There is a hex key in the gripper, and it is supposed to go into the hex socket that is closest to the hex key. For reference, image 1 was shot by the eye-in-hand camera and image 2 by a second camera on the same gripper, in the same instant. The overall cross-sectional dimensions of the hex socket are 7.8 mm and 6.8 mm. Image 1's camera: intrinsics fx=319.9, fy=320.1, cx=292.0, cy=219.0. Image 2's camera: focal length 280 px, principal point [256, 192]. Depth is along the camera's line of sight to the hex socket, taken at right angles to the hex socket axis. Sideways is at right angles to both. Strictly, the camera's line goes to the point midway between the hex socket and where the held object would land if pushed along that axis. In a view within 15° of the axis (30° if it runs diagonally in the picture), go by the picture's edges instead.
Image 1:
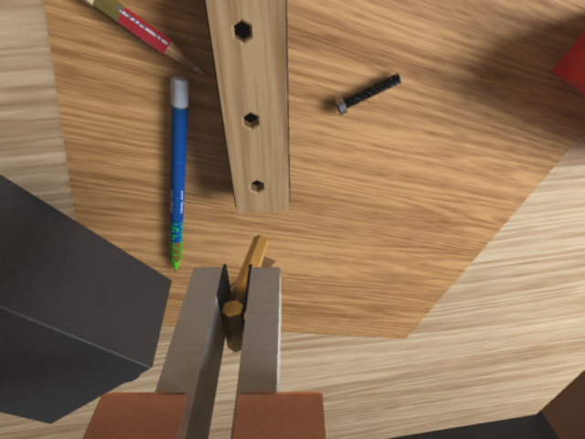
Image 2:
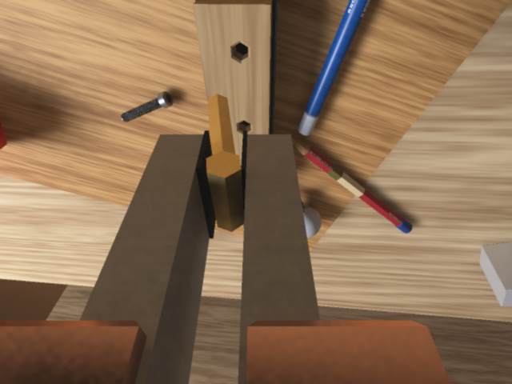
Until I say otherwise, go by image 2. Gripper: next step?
Tilt the hex key's rear end 16 degrees left, pivoting on its tip. Move the hex key 0.6 mm closer to the camera. Then push it straight in.

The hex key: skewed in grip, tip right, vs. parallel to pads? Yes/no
No

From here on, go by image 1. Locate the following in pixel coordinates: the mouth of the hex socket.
[256, 187]

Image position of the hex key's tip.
[261, 240]

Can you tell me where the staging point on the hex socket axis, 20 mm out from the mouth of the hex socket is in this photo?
[258, 208]

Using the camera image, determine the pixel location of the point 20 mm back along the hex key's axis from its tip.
[250, 270]

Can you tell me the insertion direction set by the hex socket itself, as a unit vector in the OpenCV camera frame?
[-0.12, -0.62, 0.77]

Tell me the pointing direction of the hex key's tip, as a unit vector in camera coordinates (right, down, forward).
[0.14, -0.54, 0.83]

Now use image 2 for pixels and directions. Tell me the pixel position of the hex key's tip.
[218, 102]

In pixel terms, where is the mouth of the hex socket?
[240, 52]

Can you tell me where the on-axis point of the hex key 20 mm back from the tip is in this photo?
[222, 143]

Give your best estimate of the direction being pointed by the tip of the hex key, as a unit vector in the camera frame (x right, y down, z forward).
[-0.14, -0.77, 0.62]

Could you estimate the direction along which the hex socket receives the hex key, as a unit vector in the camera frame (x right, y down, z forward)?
[0.11, -0.71, 0.70]

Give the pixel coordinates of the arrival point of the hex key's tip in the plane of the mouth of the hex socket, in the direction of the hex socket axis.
[239, 53]

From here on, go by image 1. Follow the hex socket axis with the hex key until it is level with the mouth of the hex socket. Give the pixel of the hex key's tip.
[257, 186]
